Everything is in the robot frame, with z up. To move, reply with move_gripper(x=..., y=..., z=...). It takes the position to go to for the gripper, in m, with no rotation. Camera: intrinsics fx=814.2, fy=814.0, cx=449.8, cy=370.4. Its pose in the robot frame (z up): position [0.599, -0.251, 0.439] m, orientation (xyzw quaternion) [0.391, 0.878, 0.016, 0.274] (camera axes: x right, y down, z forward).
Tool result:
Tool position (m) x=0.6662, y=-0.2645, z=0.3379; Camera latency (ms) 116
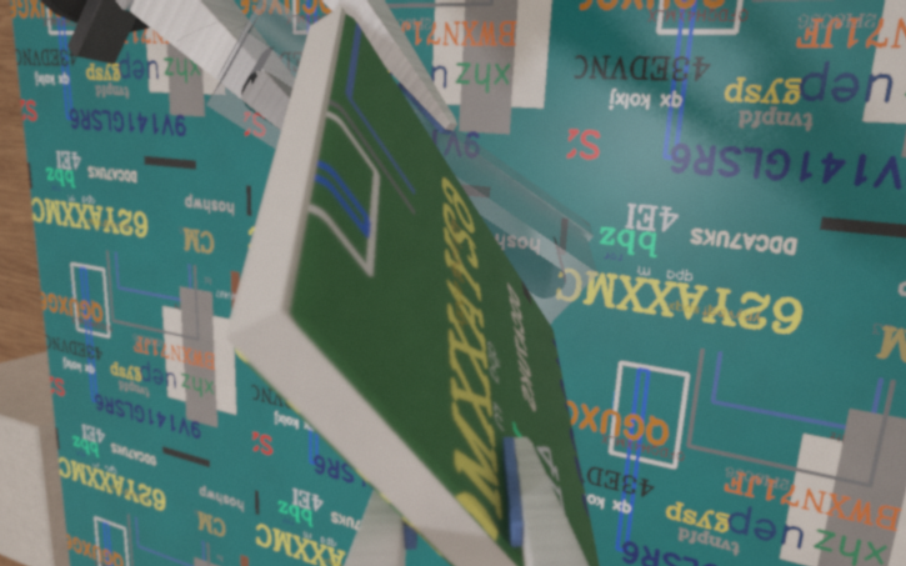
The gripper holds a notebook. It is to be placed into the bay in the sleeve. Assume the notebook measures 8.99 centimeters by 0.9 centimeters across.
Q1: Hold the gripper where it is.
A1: move_gripper(x=0.6662, y=-0.2645, z=0.3379)

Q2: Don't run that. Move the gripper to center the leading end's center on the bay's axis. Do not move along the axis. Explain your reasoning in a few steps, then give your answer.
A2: Now at x=0.6662, y=-0.2645, z=0.3379
Move by x=0.0104, y=-0.0021, z=0.0015
x: 0.6662 + 0.0104 = 0.6766
y: -0.2645 - 0.0021 = -0.2666
z: 0.3379 + 0.0015 = 0.3394
Final answer: move_gripper(x=0.6766, y=-0.2666, z=0.3394)
